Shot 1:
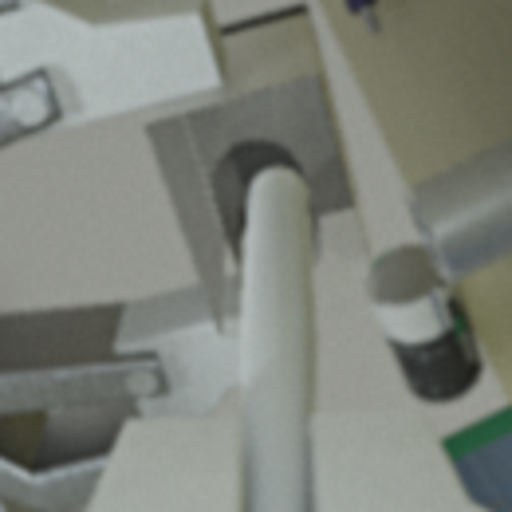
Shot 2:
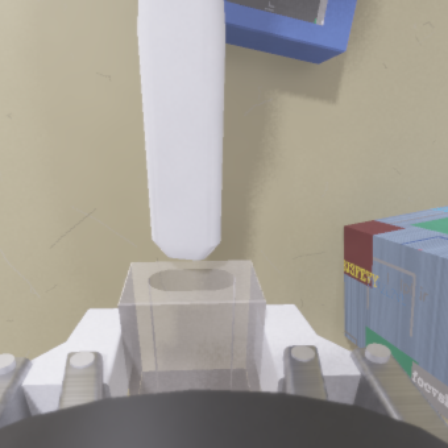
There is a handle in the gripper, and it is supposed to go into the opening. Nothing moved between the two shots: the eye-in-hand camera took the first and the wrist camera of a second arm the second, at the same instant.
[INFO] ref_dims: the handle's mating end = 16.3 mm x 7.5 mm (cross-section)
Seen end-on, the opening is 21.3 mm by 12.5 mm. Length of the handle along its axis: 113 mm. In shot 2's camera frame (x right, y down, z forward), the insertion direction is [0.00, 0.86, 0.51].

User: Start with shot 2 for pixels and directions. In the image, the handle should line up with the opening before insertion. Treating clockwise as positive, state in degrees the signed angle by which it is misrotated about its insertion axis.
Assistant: +14.8°
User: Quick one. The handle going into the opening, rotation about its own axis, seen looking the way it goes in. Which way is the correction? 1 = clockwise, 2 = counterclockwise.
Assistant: 2
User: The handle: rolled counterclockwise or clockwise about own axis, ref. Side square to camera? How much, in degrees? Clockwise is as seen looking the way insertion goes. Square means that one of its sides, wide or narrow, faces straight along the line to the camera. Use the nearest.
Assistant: clockwise, 15.4°
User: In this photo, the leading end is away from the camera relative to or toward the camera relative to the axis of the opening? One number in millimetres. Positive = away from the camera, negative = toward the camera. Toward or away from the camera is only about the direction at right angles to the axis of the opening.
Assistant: 2.1
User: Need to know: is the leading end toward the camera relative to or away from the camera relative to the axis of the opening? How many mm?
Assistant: away, 2.1 mm
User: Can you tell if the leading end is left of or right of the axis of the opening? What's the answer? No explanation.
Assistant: left
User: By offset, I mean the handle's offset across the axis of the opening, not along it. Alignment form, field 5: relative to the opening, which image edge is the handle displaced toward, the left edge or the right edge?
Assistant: Left edge
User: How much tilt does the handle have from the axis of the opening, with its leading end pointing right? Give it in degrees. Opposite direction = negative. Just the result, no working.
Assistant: -0.5
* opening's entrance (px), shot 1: [267, 216]
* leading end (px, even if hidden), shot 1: [280, 218]
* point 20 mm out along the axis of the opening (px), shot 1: [269, 275]
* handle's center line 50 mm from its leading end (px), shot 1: [279, 415]
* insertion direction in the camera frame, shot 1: [-0.07, -0.54, 0.84]
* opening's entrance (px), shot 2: [192, 279]
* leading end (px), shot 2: [186, 255]
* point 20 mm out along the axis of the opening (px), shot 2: [190, 195]
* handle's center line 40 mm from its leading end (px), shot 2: [182, 57]
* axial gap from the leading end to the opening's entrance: 5.4 mm
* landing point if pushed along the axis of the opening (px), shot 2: [187, 275]
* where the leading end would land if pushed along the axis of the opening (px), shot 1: [279, 203]
